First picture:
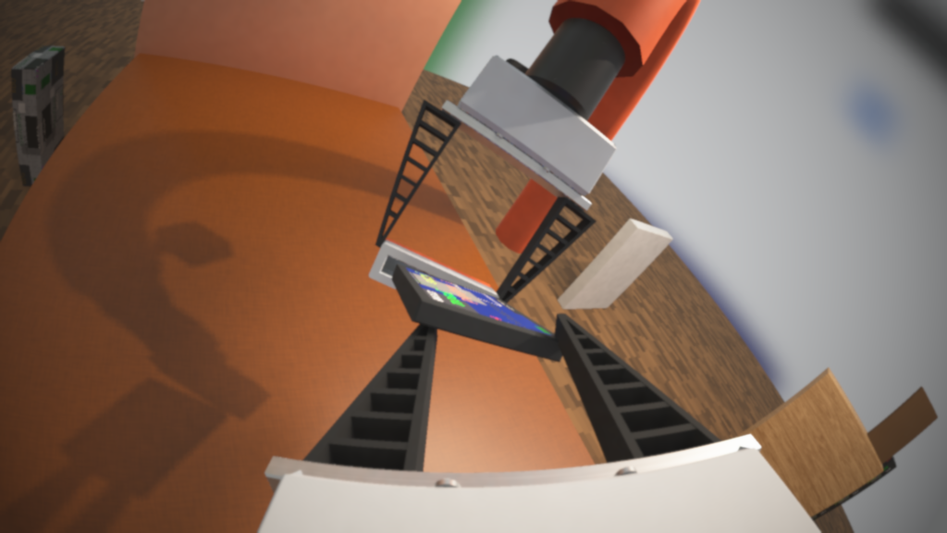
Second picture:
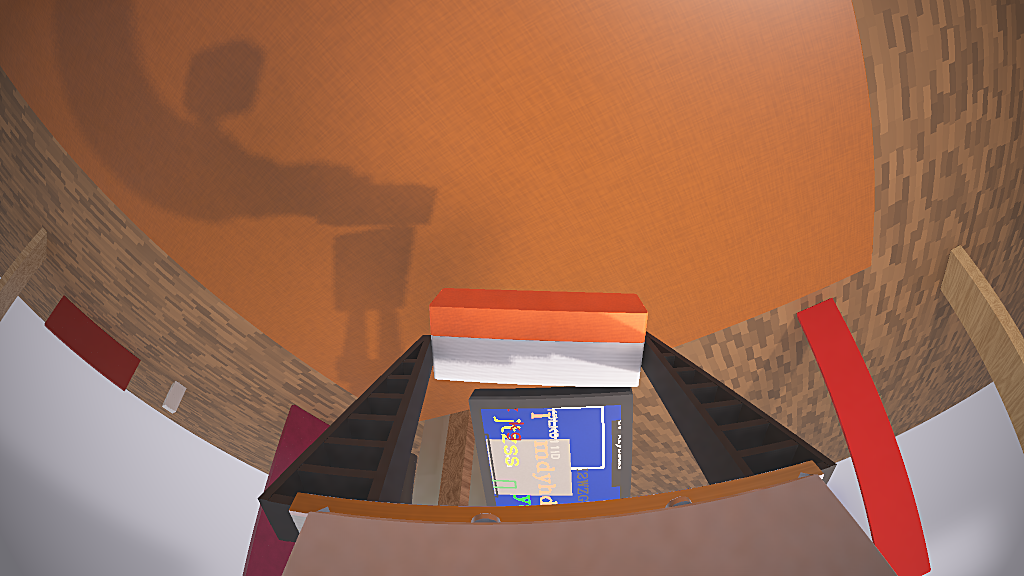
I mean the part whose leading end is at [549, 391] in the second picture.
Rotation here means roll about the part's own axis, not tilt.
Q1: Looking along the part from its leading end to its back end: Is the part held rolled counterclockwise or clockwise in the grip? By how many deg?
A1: counterclockwise, 21°
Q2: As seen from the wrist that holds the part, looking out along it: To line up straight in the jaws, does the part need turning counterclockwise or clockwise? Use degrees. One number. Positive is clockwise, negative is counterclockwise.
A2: -21
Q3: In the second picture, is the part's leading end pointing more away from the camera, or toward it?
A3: toward
